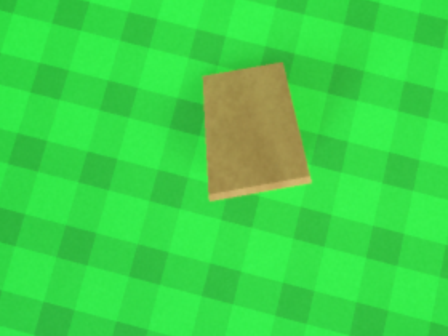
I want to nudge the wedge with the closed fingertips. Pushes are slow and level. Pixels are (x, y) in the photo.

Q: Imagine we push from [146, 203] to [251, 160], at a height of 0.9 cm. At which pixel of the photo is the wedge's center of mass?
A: [253, 138]

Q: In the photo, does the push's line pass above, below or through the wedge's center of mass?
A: Below it

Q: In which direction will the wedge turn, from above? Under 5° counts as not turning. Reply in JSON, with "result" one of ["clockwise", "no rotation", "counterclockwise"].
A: {"result": "counterclockwise"}
